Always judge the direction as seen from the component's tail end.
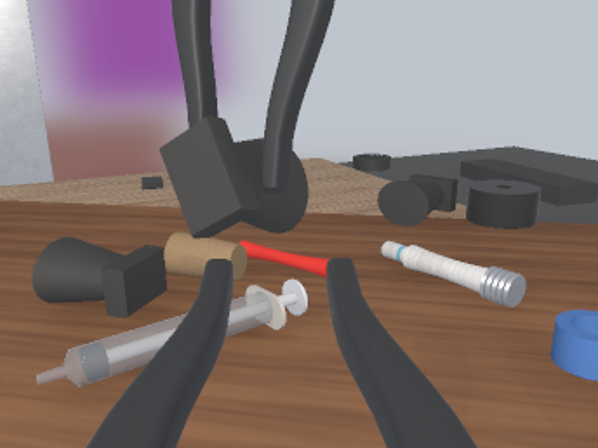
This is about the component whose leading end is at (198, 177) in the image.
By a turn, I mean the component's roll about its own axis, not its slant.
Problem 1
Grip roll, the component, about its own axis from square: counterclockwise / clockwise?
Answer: Clockwise

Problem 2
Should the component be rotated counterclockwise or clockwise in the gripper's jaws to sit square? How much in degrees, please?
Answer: Counterclockwise, 31°
